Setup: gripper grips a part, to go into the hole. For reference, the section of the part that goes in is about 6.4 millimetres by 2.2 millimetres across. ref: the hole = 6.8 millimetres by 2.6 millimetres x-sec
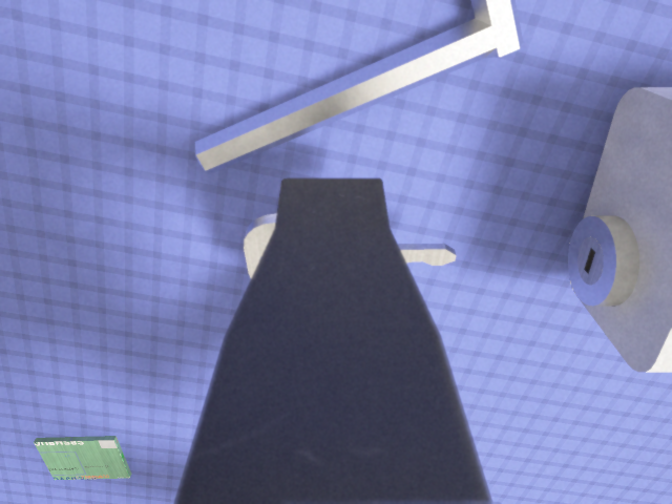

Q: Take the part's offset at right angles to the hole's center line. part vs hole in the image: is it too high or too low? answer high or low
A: high
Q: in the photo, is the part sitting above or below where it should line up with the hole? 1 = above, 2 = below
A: 1
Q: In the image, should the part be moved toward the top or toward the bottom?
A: Bottom
